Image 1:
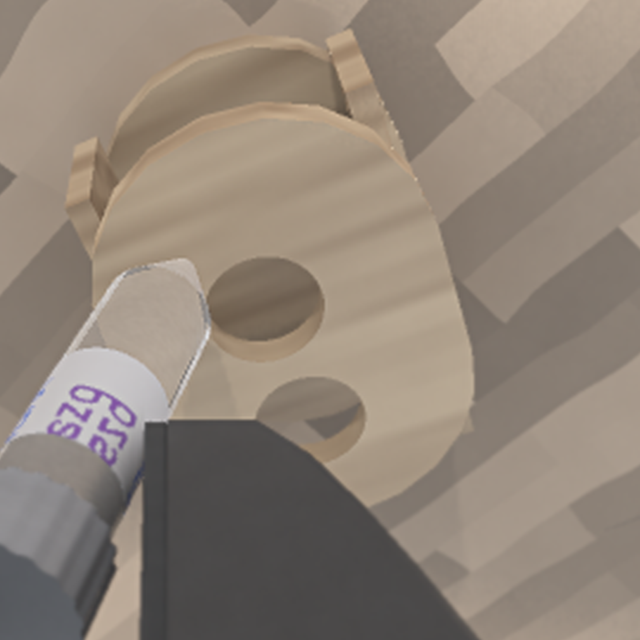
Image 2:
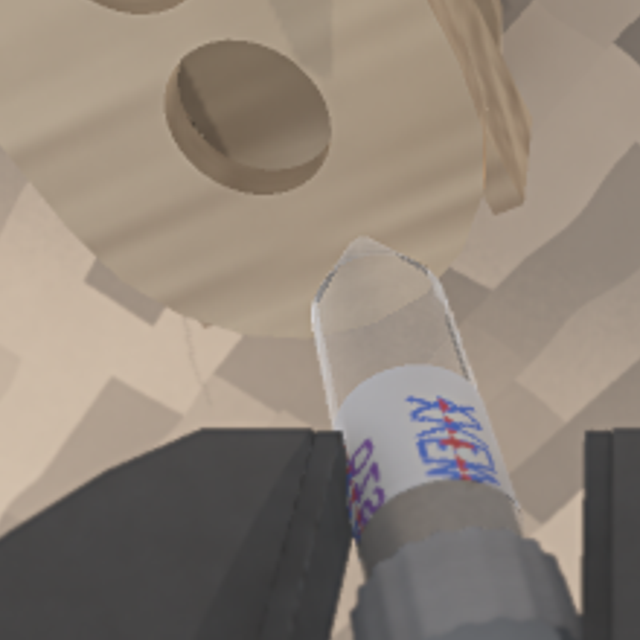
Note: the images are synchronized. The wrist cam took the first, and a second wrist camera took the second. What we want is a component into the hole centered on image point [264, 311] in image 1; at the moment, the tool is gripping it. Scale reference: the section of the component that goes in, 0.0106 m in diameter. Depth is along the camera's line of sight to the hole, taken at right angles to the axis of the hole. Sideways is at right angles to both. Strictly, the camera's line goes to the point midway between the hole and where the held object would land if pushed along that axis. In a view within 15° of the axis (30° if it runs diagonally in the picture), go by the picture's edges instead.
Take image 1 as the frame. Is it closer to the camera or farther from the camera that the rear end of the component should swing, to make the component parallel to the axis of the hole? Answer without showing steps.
farther

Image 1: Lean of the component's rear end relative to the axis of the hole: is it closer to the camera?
yes

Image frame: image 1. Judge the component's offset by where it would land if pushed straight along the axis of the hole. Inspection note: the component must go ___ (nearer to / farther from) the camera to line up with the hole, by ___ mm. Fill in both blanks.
Farther from, 9.5 mm
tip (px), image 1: (183, 270)
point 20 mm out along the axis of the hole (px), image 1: (278, 417)
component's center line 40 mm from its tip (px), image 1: (41, 521)
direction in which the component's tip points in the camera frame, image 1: [0.27, -0.63, 0.73]
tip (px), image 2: (363, 250)
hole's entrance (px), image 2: (248, 120)
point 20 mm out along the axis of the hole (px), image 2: (190, 249)
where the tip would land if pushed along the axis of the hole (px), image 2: (373, 213)
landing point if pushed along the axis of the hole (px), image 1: (182, 241)
